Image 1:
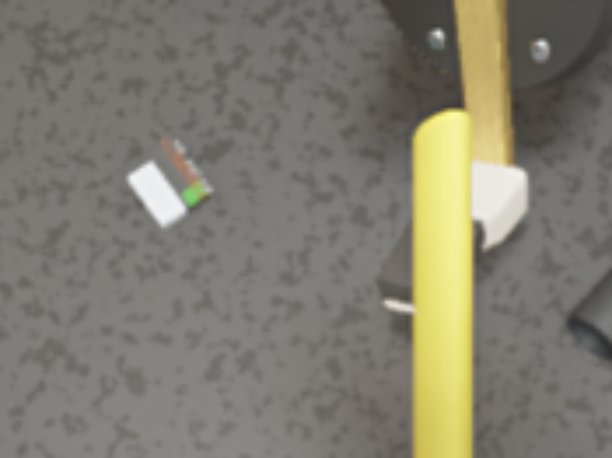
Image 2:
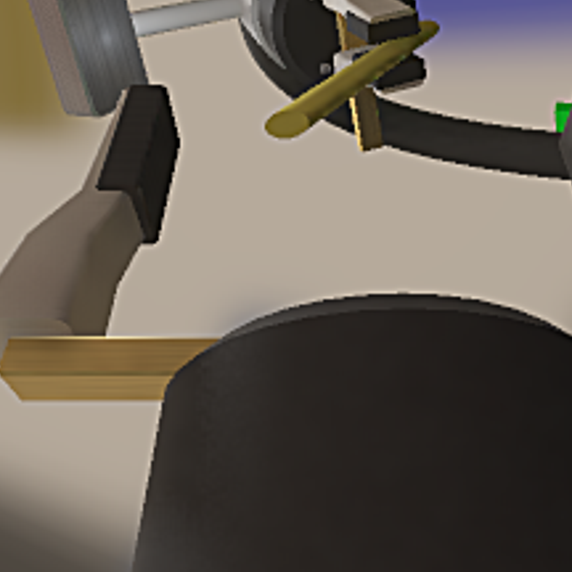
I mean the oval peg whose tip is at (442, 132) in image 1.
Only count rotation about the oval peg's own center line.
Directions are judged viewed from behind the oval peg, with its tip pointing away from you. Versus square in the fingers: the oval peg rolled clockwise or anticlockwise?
clockwise
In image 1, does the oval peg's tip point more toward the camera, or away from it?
away
